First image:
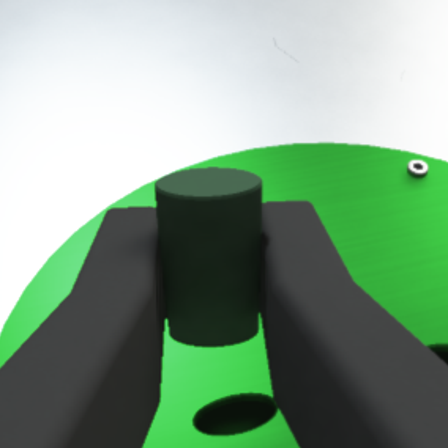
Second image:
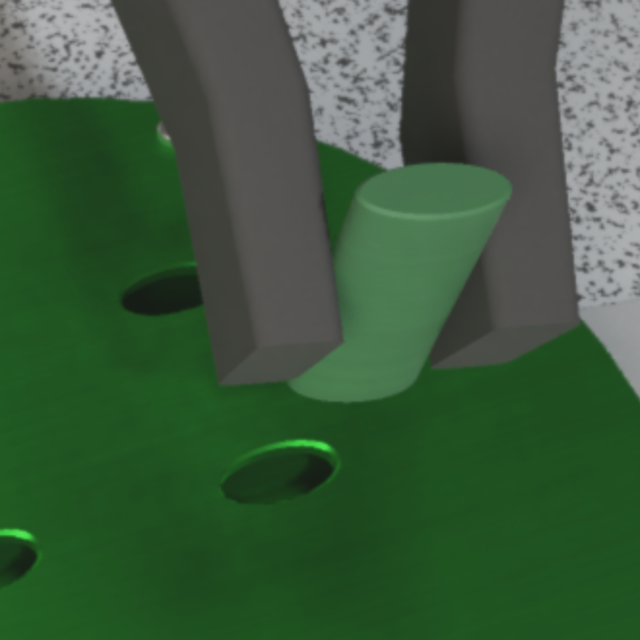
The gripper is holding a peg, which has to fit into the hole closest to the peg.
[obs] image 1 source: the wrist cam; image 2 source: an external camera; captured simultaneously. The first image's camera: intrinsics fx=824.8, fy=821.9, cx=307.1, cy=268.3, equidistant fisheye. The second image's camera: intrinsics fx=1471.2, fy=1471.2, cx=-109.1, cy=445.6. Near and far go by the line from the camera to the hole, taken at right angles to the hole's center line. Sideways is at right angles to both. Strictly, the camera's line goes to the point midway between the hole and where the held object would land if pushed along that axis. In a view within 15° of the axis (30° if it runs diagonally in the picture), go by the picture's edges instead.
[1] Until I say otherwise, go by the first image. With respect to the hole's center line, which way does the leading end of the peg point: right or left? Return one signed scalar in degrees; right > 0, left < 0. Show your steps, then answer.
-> Leading end at (213, 332)
30 mm back along its center line: (209, 207)
If it were straight, that would be at (212, 216)
The difference has a component of 4.2 px left
At about 6.67 px/mm, that's 4.2 / 6.67 = 0.6 mm
Its top leans asin(0.6 / 30) = 1° that way, so its leading end points right
Answer: 1
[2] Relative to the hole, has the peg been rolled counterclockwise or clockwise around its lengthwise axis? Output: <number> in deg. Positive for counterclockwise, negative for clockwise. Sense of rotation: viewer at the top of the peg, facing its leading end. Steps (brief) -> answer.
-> Across its leading end, its midline runs from (169, 334) to (258, 330)
Matched to the hole, that would run from (170, 342) to (256, 323)
So it's rolled about 13° clockwise
Answer: -13
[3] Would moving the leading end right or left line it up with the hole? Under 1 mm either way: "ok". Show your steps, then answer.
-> Leading end at (213, 332), hole at (235, 414)
Gap along the axis ≈ 24.7 mm
Pushed straight in, it lands at (214, 403)
Its miss has a component of 20.7 px left
Scale that way ≈ 4.98 px/mm
Offset = 20.7 / 4.98 = 4.2 mm
Answer: right
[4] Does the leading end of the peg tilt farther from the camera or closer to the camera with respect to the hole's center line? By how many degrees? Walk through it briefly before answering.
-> If it were straight, the peg would be seen about 35° from end-on
It's seen about 39° from end-on
Its top leans 39 - 35 = 4° farther from the camera, so its leading end points closer to the camera
Answer: 4 deg closer
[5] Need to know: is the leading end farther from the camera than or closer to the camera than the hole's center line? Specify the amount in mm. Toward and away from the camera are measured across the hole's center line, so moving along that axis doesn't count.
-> 2.5 mm farther
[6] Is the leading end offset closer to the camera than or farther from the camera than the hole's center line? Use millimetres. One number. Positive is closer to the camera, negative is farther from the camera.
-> -2.5
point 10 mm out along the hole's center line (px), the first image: (236, 388)
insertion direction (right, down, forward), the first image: [-0.08, 0.64, 0.76]
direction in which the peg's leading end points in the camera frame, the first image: [-0.06, 0.69, 0.72]
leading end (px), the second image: (350, 377)
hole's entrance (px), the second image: (279, 472)
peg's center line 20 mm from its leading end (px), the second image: (395, 278)
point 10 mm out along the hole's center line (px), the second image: (292, 431)
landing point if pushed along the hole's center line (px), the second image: (312, 486)
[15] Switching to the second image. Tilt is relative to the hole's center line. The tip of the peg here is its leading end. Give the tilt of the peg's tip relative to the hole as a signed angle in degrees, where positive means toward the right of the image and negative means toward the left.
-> -3°
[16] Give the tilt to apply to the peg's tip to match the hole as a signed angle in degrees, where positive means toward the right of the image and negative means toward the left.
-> +3°
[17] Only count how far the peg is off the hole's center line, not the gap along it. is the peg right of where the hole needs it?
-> yes
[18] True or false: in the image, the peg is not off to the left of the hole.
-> True
